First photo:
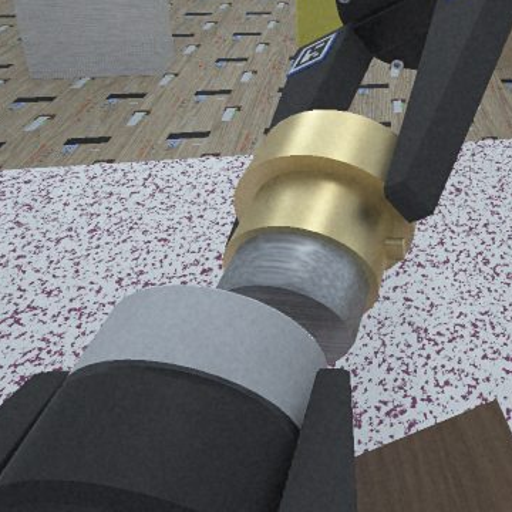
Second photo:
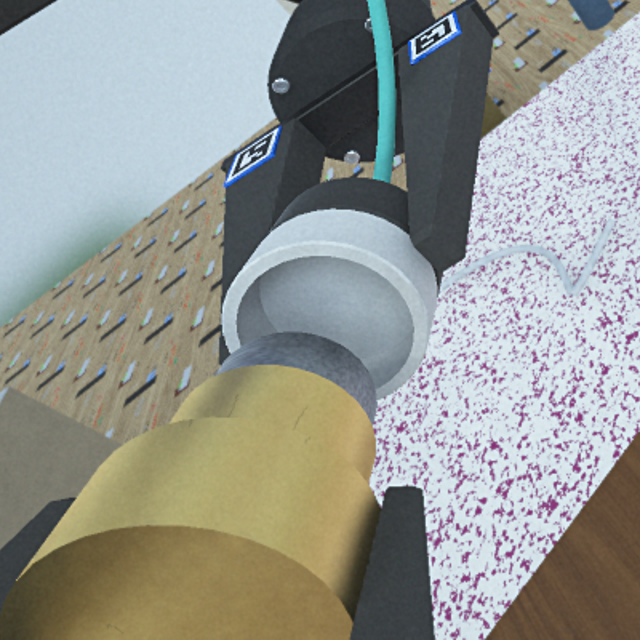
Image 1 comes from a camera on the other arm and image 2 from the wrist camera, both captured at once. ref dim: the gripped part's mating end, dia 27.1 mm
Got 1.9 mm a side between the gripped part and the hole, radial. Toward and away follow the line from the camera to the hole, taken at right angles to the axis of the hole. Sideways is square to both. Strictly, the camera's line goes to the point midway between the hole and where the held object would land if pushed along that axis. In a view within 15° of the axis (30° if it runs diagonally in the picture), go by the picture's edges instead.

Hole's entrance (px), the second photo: [326, 330]
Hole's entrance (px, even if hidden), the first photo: [220, 350]
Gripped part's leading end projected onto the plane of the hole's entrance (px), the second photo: [311, 364]

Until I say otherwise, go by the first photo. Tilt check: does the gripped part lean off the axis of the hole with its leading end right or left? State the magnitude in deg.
0 degrees
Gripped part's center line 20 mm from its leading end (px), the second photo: [246, 510]

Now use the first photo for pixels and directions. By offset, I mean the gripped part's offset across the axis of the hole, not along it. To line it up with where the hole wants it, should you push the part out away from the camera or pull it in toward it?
Pull in

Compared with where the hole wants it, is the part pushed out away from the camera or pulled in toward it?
Pushed out
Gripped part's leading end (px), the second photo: [298, 394]
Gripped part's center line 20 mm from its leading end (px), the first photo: [319, 232]
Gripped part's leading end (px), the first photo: [280, 329]
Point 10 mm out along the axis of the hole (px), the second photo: [306, 374]
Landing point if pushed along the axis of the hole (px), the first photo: [264, 368]

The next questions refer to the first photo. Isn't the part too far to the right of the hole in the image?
Yes

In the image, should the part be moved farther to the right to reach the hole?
No
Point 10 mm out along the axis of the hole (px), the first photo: [248, 292]

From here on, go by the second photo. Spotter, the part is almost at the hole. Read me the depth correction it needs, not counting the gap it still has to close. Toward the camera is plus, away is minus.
+8.0 mm
